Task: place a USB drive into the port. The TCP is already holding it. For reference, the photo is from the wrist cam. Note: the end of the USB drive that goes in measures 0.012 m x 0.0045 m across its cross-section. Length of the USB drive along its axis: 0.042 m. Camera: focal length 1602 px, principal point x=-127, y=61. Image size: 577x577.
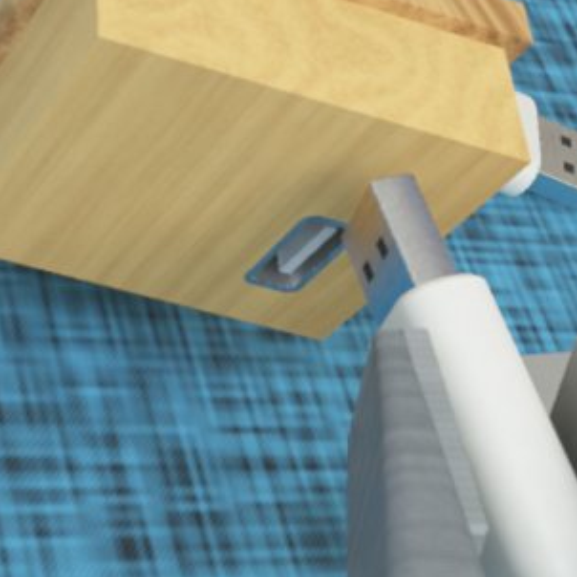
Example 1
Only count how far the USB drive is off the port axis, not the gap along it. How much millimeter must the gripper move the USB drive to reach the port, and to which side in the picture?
8.0 mm to the left

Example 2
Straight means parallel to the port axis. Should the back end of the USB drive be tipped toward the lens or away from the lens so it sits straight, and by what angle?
Toward the lens, 11.5°

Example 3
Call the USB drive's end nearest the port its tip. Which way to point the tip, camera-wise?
Away from the camera.

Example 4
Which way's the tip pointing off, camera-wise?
Toward the camera.

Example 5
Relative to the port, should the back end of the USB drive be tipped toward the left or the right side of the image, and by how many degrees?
Toward the left side, 13.1 degrees

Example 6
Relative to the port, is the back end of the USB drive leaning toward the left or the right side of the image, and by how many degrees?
Toward the right side, 13.1 degrees

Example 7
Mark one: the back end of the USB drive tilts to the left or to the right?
right

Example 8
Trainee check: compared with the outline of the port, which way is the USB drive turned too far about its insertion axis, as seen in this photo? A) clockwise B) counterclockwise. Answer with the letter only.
B

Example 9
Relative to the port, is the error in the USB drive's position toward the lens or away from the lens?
Toward the lens

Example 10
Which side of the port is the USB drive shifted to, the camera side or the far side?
The camera side, 13.5 mm.

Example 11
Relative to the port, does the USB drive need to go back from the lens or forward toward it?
Back from the lens, 13.5 mm.
